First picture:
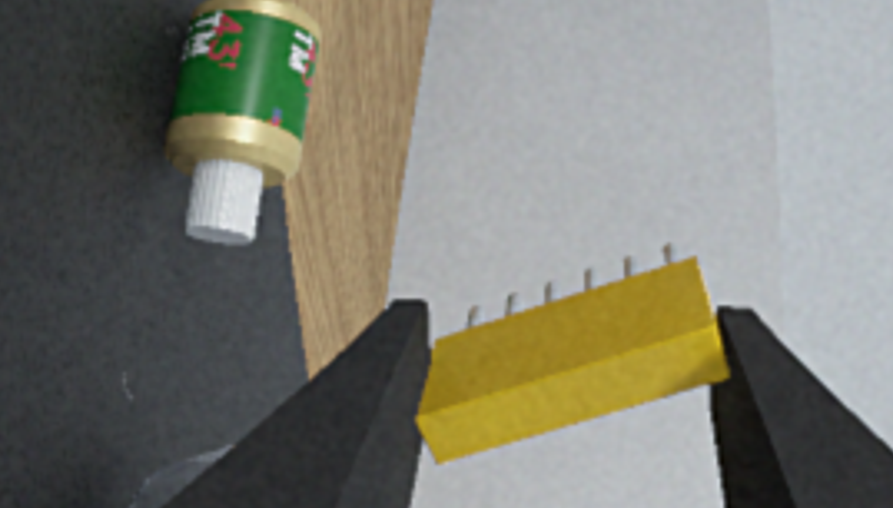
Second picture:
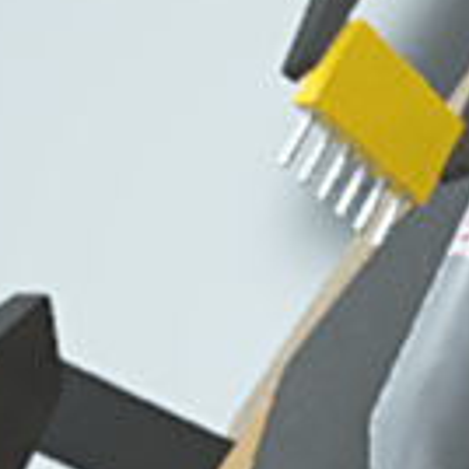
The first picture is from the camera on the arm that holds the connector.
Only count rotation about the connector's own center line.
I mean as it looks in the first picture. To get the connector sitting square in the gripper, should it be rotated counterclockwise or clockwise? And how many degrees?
clockwise, 21°
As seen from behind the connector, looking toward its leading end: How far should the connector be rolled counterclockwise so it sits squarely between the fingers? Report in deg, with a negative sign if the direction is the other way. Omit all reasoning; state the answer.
-21
